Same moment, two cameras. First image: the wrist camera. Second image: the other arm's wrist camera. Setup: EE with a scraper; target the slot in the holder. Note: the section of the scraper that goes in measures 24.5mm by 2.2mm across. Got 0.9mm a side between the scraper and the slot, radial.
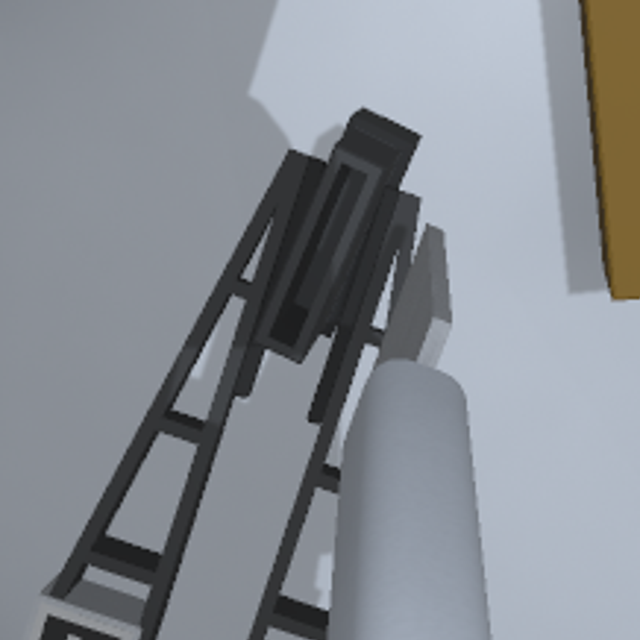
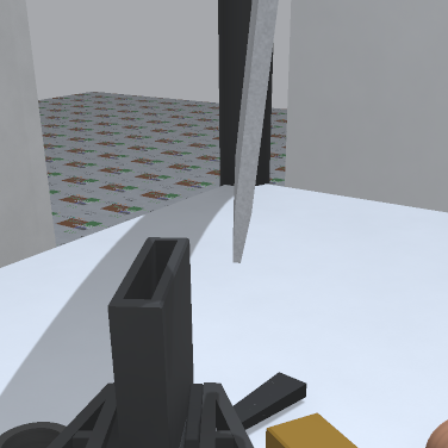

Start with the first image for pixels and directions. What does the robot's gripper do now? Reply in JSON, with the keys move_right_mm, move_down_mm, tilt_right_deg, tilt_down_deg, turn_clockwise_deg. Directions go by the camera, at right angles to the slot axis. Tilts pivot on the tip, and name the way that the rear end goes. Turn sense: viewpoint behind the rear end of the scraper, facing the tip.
{"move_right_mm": -12.1, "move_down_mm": -4.7, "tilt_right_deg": -4, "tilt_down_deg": -7, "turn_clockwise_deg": 4}
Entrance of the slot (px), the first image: [317, 257]
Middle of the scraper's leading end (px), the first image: [403, 297]
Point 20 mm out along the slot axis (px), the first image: [299, 278]
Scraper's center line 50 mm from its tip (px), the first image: [404, 425]
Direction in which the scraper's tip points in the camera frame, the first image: [-0.06, -0.46, 0.89]
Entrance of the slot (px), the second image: [153, 266]
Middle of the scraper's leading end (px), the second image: [236, 233]
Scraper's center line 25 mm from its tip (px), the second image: [256, 58]
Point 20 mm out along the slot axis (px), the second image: [146, 134]
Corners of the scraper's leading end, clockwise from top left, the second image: [233, 207], [240, 208], [240, 263], [232, 262]
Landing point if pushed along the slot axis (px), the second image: [236, 266]
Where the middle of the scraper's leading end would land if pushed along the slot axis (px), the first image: [405, 291]
